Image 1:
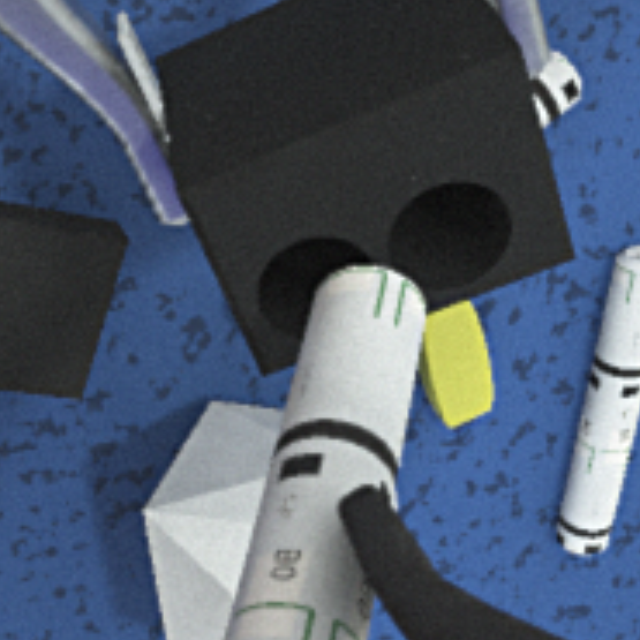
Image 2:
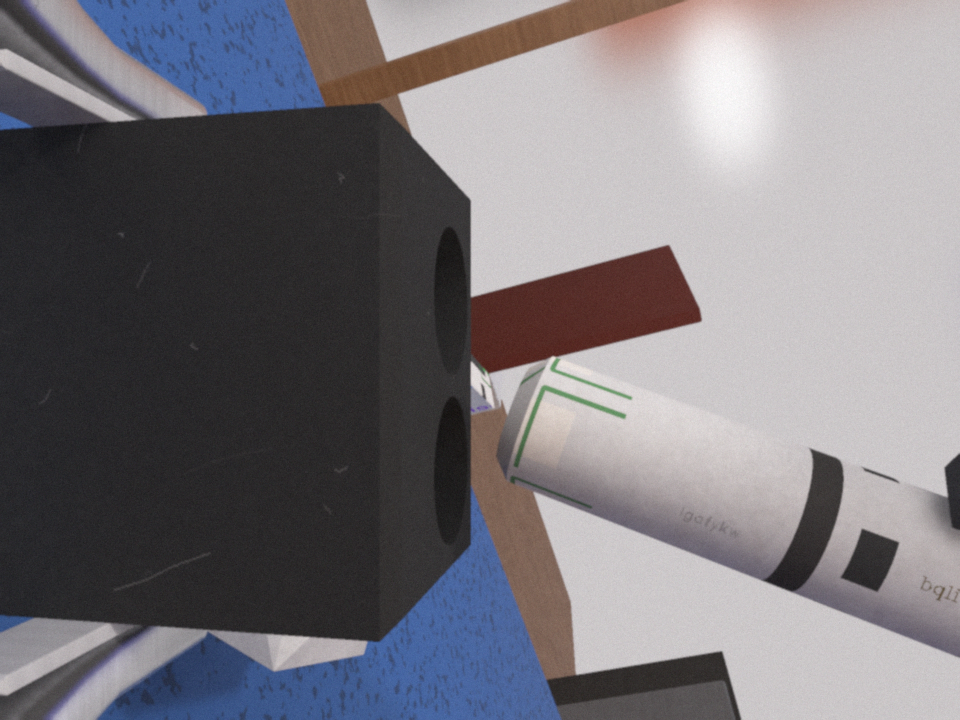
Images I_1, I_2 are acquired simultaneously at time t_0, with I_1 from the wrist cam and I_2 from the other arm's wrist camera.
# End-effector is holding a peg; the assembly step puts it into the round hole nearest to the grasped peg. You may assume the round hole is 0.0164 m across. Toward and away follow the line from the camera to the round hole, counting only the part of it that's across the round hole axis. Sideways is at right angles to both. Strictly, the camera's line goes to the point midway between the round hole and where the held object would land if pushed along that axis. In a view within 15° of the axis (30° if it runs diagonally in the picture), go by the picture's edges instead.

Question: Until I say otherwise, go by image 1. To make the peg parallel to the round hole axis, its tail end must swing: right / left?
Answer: Right
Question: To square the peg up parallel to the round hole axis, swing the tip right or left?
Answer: Left
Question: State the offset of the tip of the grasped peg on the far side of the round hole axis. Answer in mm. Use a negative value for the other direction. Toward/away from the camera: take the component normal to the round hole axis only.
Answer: -0.1
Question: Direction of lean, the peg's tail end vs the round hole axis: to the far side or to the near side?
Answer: Far side
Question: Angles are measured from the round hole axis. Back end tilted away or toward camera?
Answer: away
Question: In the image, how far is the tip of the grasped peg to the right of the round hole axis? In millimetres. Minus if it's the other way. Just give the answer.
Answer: 6.4
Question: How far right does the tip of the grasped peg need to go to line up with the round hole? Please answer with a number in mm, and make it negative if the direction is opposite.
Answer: -6.4
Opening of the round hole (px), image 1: (316, 289)
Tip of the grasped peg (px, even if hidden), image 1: (371, 300)
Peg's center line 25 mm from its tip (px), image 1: (341, 435)
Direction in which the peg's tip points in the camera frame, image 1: [0.27, -0.72, 0.63]
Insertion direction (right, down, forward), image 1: [-0.03, -0.64, 0.77]
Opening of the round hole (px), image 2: (452, 469)
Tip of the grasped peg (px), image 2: (514, 412)
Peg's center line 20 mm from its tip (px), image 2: (692, 479)
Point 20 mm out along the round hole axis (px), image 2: (637, 474)
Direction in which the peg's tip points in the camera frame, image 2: [-0.93, -0.34, 0.17]
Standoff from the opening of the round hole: 6.9 mm
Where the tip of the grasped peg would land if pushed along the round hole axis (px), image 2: (452, 412)
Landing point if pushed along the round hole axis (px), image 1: (362, 273)
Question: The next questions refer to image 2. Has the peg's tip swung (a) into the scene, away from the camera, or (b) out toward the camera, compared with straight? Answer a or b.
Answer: b
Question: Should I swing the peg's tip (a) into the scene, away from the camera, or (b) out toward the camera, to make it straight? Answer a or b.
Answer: a
